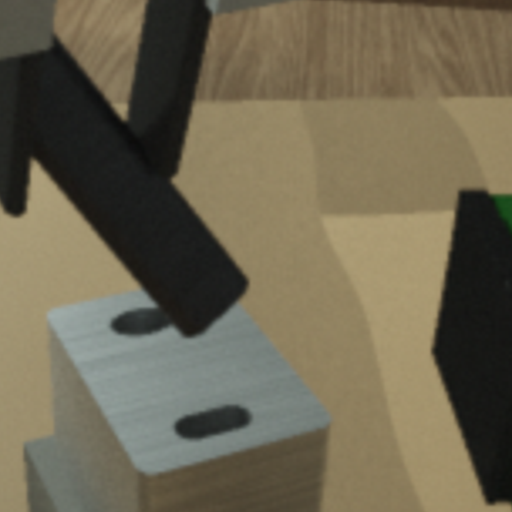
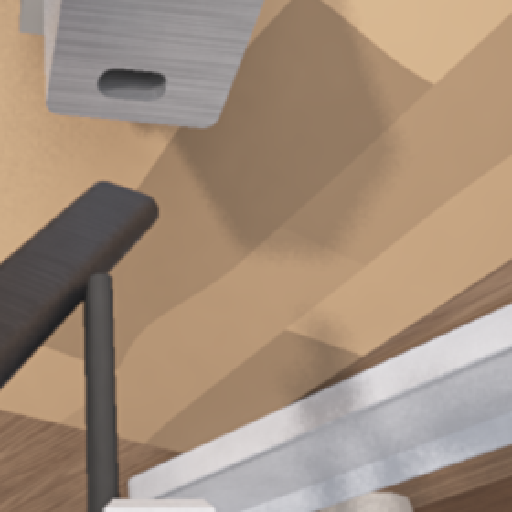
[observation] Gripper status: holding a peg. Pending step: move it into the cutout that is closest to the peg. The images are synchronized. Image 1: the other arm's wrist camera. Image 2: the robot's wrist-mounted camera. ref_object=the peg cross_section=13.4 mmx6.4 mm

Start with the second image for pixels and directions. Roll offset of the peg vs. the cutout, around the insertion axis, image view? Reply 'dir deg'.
ccw 5

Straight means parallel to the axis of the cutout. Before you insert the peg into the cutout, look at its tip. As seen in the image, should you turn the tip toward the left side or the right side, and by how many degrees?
The left side, 25 degrees

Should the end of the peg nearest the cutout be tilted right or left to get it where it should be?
left

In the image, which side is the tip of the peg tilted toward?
Right

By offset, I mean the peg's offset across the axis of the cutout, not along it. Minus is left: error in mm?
-3.8 mm

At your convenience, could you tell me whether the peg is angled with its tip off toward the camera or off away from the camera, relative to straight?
Away

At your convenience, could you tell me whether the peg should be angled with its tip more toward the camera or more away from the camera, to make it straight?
Toward

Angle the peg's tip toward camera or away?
toward

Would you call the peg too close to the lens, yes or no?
No

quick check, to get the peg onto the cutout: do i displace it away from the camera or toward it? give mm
toward the camera, 4.2 mm

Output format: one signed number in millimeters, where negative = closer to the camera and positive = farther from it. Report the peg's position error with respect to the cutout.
4.2
